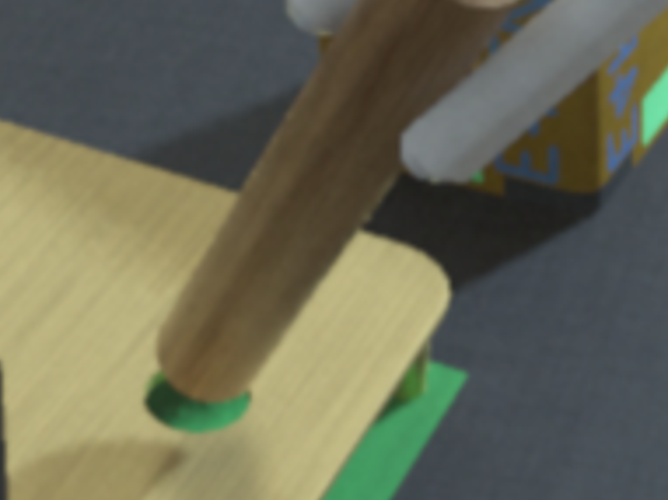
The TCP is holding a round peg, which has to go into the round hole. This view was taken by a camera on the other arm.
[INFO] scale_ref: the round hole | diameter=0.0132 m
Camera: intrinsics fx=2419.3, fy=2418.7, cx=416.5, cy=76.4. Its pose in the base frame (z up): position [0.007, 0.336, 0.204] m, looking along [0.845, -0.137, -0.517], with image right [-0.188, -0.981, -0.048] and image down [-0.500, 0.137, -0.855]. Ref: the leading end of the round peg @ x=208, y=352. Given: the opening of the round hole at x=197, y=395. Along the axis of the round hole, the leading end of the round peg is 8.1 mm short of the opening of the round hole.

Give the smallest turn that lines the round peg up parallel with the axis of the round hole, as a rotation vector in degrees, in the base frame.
[-14, 23, 1]
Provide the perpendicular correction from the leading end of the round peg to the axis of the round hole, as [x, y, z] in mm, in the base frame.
[1.6, 1.0, 0.2]
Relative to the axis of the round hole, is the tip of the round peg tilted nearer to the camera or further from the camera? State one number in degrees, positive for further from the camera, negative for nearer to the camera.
22
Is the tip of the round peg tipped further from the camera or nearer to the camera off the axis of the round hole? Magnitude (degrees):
Further, 22°
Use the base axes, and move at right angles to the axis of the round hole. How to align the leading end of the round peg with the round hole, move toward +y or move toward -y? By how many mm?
+y, 1.0 mm
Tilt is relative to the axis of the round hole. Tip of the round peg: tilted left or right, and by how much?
Left by 16°
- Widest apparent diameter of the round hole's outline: 109 px
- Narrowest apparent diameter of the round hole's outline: 72 px
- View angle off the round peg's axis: 32°
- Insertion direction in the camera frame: [-0.07, 0.83, 0.56]
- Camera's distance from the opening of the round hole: 29.5 cm
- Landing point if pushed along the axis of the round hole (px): x=206, y=404
